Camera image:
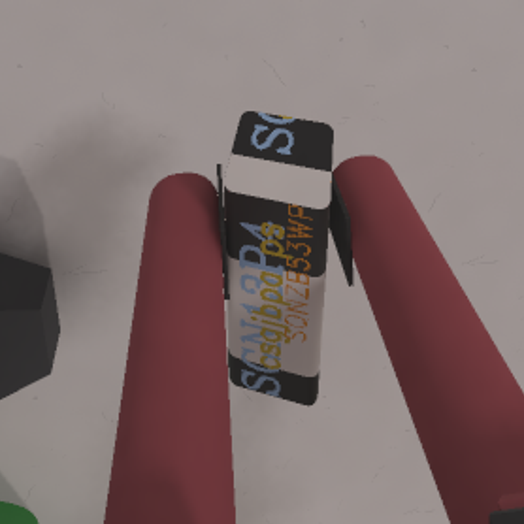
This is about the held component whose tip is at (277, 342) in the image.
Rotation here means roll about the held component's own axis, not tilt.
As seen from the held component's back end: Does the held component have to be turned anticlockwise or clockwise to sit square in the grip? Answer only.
Anticlockwise

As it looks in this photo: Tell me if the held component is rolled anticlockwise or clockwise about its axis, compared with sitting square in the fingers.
Clockwise

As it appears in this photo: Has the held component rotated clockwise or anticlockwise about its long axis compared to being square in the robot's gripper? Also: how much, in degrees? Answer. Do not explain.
Clockwise, 17°
